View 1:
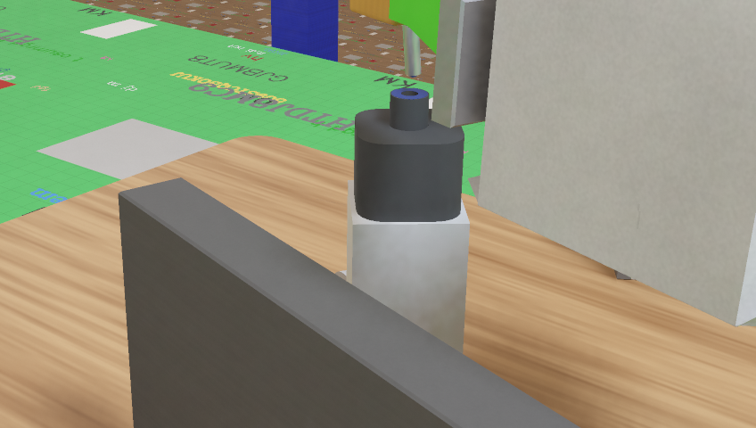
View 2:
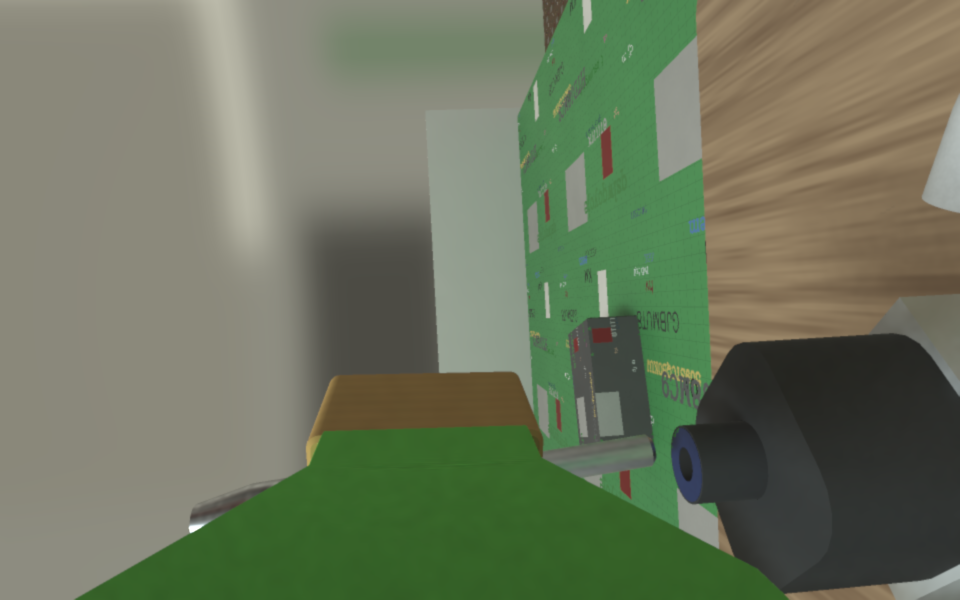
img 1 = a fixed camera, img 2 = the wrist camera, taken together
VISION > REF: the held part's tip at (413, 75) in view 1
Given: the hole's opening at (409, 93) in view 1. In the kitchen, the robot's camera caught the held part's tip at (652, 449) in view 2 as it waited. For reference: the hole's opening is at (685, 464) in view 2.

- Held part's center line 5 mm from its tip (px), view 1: (412, 56)
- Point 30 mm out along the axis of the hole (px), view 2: (450, 482)
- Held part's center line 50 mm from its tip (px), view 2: (259, 514)
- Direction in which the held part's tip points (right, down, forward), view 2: [0.99, -0.15, 0.04]
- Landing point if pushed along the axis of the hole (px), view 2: (683, 447)
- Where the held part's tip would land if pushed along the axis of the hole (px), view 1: (412, 91)

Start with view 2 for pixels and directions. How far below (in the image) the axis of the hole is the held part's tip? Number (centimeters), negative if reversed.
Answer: -0.2

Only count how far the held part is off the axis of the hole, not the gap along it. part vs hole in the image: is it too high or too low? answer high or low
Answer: high

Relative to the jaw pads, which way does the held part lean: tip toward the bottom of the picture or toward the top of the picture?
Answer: Up

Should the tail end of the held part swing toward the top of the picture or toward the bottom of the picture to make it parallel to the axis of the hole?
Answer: Up

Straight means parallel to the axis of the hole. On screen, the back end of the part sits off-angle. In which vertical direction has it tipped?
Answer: Down

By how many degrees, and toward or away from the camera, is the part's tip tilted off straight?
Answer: 3 degrees, toward the camera.

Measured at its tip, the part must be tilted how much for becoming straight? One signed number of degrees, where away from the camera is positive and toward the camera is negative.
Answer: +3°
